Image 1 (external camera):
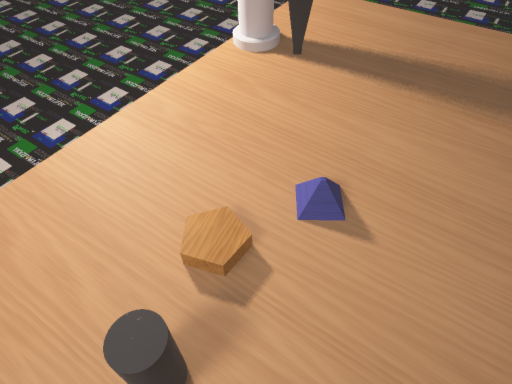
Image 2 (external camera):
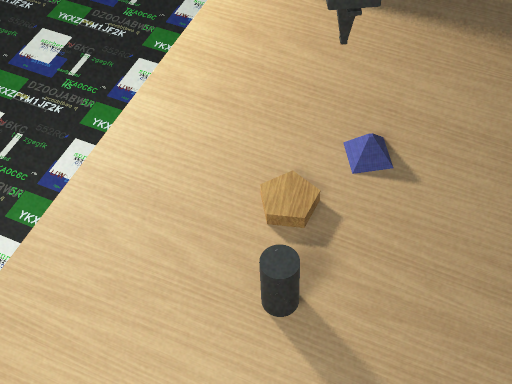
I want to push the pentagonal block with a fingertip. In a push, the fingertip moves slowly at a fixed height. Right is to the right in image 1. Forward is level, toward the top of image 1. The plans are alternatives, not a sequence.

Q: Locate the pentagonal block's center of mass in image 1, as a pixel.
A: [215, 239]

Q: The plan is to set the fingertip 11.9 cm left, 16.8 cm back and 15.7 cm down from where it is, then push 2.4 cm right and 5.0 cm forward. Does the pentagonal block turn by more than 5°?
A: No

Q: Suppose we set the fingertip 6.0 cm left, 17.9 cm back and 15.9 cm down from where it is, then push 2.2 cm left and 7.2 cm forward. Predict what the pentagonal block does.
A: It slides along with almost no turn.

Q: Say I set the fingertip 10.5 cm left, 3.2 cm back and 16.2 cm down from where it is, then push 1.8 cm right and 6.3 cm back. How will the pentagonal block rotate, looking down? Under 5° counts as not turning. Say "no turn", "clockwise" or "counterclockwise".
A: no turn

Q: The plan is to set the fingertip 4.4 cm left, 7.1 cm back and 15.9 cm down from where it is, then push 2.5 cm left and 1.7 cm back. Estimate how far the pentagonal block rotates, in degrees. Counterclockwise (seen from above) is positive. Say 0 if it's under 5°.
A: 0

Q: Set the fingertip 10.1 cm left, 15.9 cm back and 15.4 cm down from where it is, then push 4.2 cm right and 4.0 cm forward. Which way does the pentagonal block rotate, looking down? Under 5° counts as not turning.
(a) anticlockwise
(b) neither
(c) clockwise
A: a

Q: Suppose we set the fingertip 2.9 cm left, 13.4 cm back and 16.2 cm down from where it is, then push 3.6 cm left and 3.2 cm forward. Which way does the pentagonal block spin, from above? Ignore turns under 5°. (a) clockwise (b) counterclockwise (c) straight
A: b

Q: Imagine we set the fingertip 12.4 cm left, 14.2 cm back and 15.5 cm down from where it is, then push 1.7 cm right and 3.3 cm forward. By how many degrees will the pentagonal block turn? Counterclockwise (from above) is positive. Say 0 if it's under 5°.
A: -16

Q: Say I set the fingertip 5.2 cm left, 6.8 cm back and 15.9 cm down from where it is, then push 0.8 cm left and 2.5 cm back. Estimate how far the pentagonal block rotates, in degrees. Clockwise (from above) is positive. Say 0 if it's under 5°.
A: 18

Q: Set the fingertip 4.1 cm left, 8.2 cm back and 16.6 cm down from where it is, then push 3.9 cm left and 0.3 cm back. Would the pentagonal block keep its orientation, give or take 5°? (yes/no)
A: no

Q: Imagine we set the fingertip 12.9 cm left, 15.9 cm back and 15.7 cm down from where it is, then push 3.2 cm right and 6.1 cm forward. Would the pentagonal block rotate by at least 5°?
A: Yes.
